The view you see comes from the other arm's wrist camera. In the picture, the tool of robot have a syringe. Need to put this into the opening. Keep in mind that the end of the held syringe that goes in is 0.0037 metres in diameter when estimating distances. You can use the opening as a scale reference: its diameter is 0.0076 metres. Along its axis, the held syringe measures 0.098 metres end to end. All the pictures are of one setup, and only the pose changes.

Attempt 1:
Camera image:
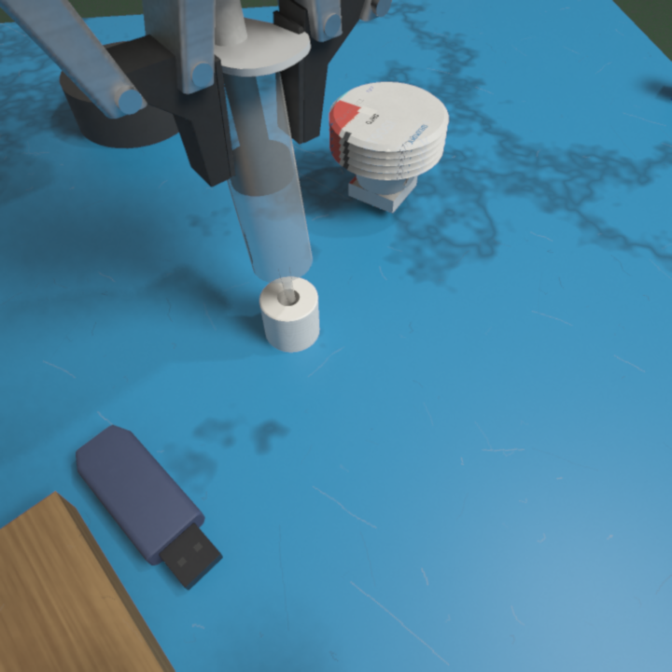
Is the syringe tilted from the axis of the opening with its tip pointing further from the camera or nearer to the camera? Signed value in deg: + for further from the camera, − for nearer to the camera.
-4
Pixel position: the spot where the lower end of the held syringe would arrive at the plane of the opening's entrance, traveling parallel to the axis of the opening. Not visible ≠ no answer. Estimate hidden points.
(291,300)
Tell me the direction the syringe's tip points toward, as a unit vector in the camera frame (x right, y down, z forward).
[0.10, 0.64, 0.77]
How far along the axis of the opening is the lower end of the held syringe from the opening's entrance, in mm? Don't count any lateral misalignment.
0 mm

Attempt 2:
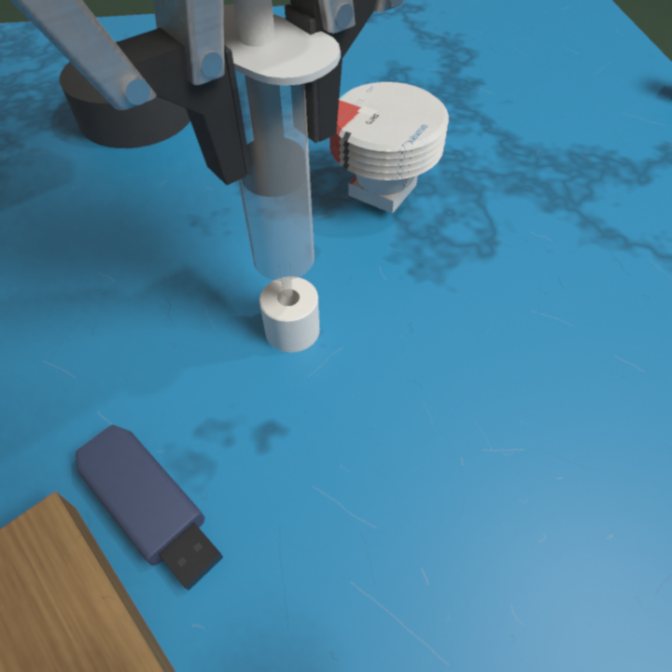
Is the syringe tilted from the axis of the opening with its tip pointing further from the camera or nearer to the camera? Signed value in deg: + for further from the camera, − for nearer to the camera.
0
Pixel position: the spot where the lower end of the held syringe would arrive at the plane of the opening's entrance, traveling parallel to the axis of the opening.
(288,297)
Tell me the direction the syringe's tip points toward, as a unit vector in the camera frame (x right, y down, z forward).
[0.01, 0.59, 0.81]
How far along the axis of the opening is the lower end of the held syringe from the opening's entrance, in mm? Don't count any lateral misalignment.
2 mm

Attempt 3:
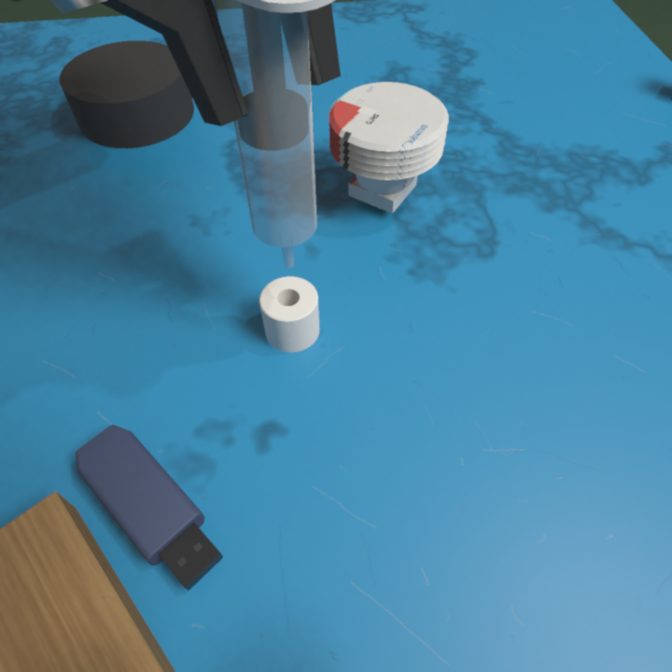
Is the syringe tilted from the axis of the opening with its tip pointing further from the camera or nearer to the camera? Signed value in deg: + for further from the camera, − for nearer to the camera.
0
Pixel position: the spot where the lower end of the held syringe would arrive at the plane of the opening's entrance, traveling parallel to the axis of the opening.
(292,294)
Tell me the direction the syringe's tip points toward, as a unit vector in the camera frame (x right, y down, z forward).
[0.01, 0.59, 0.81]
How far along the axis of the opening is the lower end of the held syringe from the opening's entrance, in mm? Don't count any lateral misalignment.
15 mm

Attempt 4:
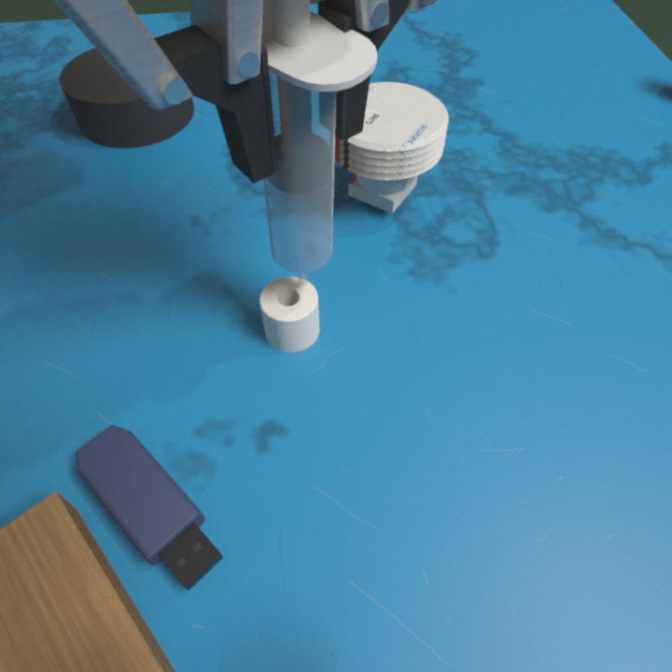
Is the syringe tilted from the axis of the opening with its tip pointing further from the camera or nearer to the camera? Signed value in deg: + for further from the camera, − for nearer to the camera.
4
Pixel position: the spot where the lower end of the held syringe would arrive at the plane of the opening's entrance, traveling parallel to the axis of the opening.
(303,288)
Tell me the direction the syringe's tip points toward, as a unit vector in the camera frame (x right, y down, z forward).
[-0.02, 0.53, 0.85]
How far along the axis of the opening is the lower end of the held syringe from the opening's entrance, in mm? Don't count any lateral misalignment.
3 mm

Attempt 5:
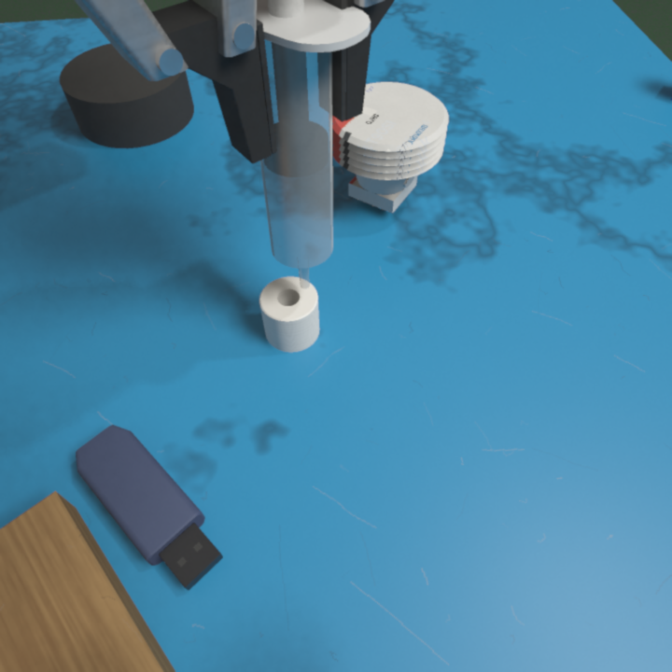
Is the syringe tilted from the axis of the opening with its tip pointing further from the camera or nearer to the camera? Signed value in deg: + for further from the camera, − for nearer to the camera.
-3
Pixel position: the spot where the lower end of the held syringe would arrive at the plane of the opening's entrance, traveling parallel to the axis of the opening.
(305,296)
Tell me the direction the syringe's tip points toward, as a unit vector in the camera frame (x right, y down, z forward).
[0.00, 0.63, 0.78]
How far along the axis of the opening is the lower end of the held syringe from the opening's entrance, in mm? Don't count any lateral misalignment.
5 mm

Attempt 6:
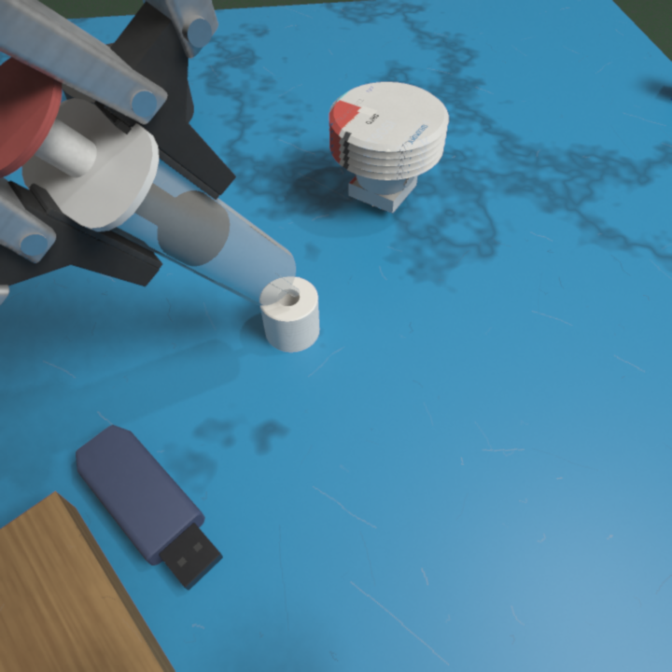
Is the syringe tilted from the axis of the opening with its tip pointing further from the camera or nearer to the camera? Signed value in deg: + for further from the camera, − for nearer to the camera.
18
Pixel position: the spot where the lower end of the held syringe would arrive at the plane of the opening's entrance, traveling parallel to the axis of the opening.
(297,306)
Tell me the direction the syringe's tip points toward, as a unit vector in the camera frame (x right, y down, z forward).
[0.42, 0.23, 0.88]
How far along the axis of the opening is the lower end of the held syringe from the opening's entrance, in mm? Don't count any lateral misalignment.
7 mm

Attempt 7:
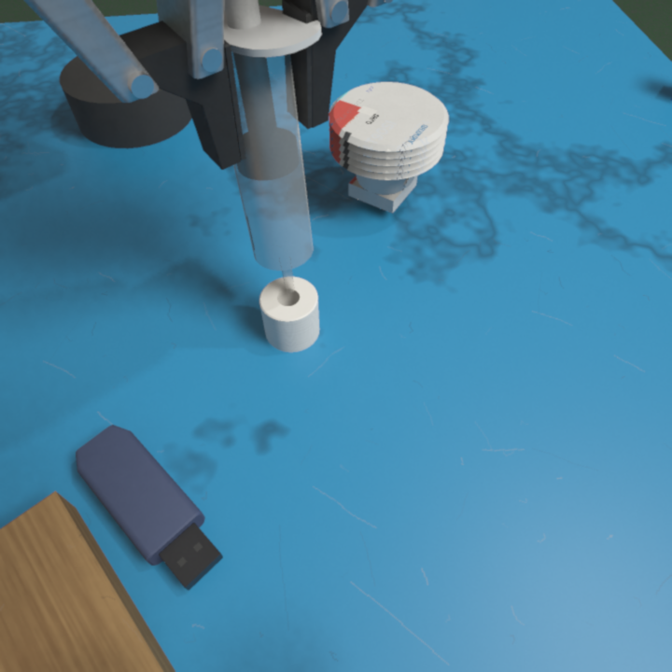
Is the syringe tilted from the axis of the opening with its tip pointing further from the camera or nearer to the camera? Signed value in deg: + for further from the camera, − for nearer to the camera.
-6
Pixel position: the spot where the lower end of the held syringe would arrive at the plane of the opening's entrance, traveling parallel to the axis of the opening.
(290,290)
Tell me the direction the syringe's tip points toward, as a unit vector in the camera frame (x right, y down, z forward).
[0.06, 0.66, 0.75]
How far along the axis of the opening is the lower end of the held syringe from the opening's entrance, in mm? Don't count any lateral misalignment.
1 mm

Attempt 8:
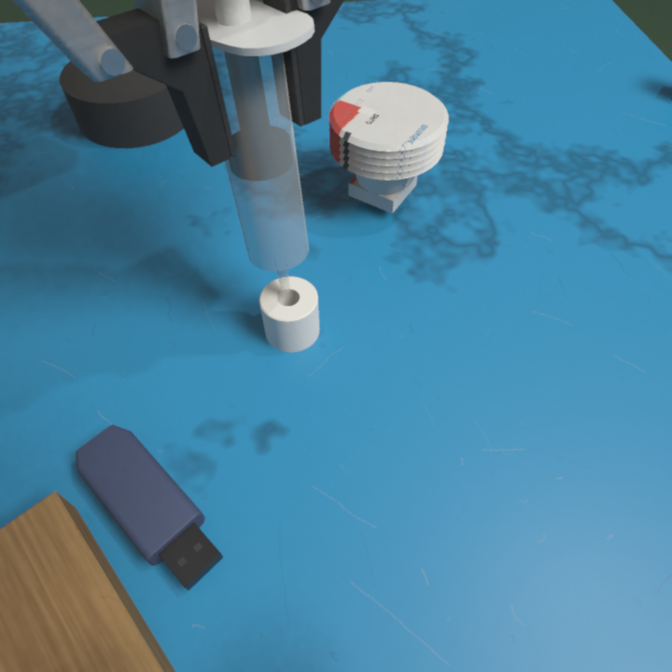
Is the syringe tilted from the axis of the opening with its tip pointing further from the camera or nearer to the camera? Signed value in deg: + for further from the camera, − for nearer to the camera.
-5
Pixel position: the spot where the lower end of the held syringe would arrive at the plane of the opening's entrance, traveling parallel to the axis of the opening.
(286,295)
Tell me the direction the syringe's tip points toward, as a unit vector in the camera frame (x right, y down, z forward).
[0.06, 0.64, 0.76]
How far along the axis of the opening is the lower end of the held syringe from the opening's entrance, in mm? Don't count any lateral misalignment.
3 mm
